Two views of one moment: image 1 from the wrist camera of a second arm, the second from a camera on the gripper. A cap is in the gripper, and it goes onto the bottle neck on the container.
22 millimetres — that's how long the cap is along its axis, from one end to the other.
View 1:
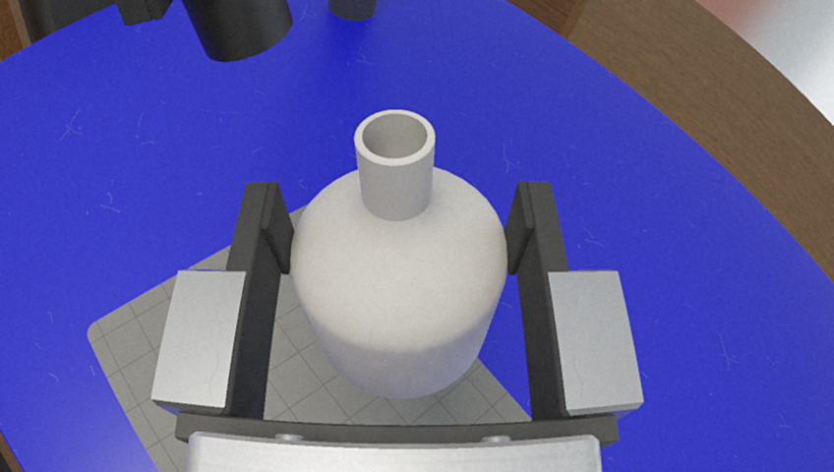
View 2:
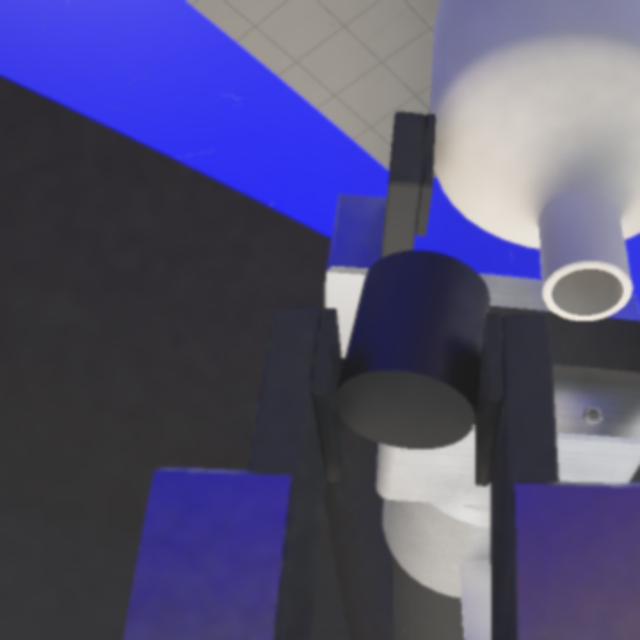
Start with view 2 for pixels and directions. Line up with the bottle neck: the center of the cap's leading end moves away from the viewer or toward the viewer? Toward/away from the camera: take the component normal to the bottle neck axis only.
Away
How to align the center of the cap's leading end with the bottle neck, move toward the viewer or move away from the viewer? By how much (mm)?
20.5 mm away
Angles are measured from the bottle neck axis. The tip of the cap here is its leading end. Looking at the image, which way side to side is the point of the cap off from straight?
Right
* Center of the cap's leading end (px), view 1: [248, 34]
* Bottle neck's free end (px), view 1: [394, 135]
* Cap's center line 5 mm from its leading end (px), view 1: [241, 15]
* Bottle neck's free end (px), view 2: [587, 293]
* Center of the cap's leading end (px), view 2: [426, 293]
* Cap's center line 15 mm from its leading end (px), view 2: [411, 372]
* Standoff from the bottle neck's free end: 16.6 mm
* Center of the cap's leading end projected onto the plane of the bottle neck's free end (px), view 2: [429, 217]
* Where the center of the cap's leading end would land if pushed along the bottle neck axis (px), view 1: [264, 95]
